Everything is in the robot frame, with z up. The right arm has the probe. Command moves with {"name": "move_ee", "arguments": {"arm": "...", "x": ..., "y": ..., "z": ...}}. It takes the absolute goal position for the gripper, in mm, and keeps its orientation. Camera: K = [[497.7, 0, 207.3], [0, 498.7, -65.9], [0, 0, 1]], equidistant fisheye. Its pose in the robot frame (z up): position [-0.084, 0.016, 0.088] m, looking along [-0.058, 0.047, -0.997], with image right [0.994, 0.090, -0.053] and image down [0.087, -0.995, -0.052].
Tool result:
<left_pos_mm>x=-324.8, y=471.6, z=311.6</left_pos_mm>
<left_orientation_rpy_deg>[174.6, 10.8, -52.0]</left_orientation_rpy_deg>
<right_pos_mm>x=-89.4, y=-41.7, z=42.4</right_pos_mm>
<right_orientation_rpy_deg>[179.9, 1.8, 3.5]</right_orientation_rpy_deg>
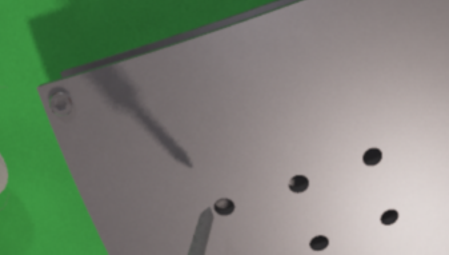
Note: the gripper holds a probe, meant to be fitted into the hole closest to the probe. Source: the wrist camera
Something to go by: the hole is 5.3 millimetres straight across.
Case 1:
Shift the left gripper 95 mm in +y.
{"name": "move_ee", "arguments": {"arm": "left", "x": -324.8, "y": 566.6, "z": 311.6}}
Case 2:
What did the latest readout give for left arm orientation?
[174.6, 10.8, -52.0]
